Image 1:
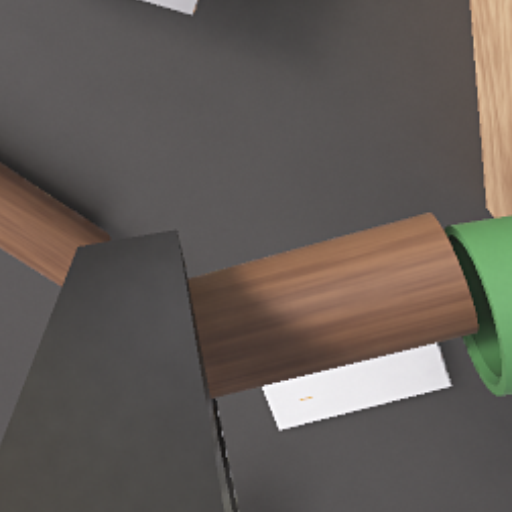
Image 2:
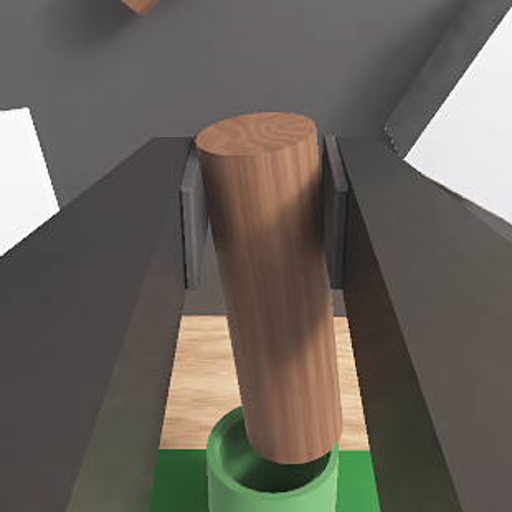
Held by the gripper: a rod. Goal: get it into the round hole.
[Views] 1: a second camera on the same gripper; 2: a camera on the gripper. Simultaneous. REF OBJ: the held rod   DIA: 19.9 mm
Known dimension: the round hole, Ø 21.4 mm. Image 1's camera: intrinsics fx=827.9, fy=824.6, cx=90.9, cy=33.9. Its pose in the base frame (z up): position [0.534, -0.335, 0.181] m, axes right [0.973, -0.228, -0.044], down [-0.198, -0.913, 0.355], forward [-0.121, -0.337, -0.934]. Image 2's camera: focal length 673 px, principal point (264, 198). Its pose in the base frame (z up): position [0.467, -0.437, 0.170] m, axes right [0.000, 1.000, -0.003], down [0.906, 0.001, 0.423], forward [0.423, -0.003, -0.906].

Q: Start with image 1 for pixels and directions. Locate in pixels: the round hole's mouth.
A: (471, 308)

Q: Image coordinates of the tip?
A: (451, 271)

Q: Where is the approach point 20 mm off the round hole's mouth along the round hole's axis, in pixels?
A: (346, 327)

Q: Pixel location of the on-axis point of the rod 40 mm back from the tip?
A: (218, 332)

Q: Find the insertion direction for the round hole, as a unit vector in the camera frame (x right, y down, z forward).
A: [0.97, -0.20, -0.12]

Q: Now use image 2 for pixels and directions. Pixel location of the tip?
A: (294, 426)

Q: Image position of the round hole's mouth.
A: (272, 445)

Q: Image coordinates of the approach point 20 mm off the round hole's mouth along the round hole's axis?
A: (273, 366)

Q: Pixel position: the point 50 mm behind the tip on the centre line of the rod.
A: (265, 209)

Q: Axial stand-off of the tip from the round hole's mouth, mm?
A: 1 mm

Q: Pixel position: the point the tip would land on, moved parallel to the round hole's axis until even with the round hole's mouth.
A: (294, 431)

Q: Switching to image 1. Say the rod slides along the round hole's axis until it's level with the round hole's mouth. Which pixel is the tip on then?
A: (459, 269)

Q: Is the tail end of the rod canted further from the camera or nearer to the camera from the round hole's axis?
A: further

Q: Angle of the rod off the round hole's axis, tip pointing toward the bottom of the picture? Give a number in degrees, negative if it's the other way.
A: -5
